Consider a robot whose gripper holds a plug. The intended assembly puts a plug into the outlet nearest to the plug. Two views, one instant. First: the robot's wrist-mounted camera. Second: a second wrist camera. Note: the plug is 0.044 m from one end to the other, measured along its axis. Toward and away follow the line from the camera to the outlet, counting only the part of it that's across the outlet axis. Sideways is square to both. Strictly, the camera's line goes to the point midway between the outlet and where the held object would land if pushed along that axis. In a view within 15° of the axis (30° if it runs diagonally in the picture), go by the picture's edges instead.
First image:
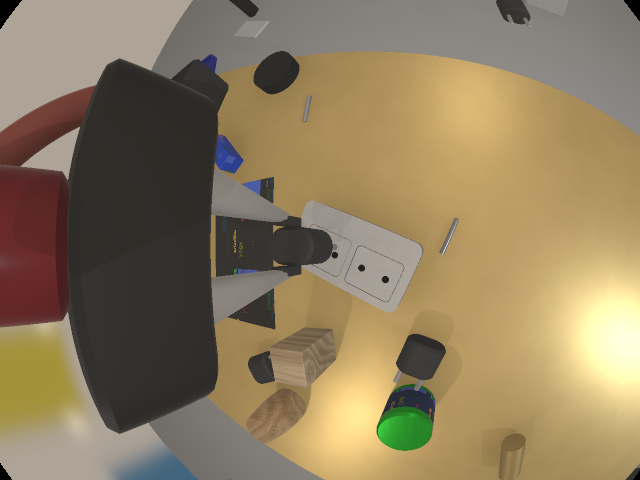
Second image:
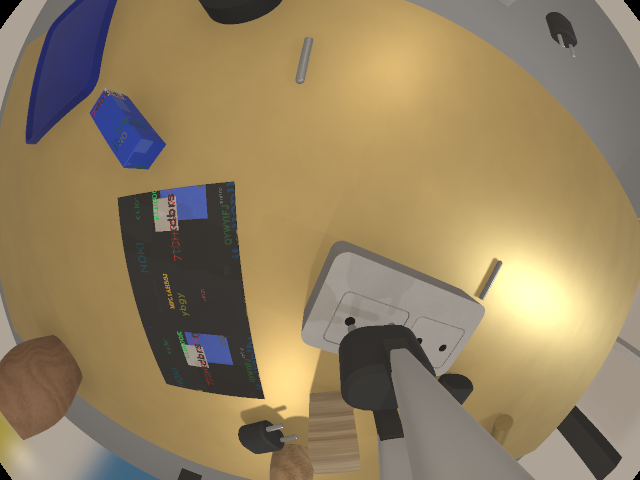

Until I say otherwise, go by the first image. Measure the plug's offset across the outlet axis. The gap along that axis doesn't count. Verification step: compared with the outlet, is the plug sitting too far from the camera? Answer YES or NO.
NO

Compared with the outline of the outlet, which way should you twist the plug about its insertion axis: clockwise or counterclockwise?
Twist it clockwise.

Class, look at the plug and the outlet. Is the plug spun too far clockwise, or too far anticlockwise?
anticlockwise

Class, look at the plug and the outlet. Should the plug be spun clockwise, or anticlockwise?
clockwise

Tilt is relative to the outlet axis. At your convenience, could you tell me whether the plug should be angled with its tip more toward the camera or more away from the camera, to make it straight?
Away

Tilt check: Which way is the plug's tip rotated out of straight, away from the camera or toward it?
The tip is rotated 2° toward the camera.

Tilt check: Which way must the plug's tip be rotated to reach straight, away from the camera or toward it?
The tip must be rotated 2° away from the camera.

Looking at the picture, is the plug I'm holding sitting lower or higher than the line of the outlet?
higher
